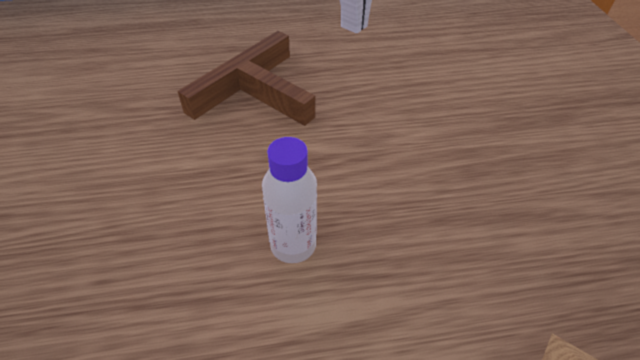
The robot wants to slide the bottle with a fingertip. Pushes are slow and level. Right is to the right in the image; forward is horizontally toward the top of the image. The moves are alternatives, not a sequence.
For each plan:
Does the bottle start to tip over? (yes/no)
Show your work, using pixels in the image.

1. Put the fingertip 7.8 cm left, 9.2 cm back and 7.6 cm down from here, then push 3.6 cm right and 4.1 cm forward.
Center of mass: (291, 208)
Path: (235, 202) to (292, 158)
The push is 10.9 cm up, and the edge of the base is 2.1 cm past the center of mass.
Tipping takes table friction over about 0.2, and most tables have more.
Answer: yes

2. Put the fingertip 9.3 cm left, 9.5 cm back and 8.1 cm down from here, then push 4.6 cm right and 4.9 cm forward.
Center of mass: (291, 208)
Path: (214, 209) to (287, 157)
The push is 10.5 cm up, and the edge of the base is 2.1 cm past the center of mass.
Tipping takes table friction over about 0.2, and most tables have more.
Answer: yes
